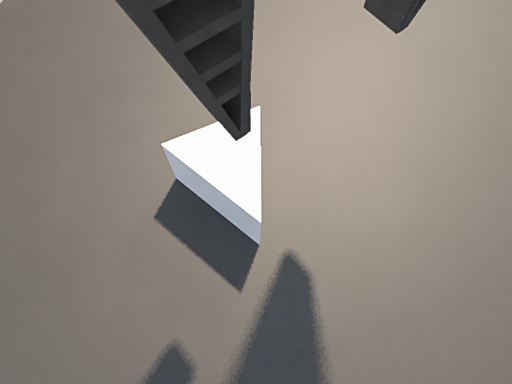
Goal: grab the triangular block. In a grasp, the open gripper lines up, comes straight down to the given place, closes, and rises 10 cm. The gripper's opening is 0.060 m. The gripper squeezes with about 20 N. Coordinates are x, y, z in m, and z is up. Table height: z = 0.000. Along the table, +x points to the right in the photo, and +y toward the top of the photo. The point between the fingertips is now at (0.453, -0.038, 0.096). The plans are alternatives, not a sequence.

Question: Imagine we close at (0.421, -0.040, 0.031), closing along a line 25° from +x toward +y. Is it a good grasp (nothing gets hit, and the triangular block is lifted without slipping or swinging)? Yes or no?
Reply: Yes

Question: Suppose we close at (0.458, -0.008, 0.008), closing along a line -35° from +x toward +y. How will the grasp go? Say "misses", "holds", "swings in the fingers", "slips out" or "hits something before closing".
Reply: misses

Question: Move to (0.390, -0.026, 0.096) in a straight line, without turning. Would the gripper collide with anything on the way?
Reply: No

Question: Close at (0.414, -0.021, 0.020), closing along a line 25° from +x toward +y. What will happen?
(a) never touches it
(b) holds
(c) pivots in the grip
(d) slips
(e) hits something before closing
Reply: b

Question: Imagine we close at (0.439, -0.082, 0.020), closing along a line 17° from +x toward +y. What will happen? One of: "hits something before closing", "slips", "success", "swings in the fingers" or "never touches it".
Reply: never touches it

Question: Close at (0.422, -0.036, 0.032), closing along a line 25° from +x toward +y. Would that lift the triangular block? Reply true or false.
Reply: true

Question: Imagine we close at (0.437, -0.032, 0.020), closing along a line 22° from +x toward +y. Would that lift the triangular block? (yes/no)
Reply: no

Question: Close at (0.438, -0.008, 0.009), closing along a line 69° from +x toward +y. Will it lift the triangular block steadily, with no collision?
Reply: No
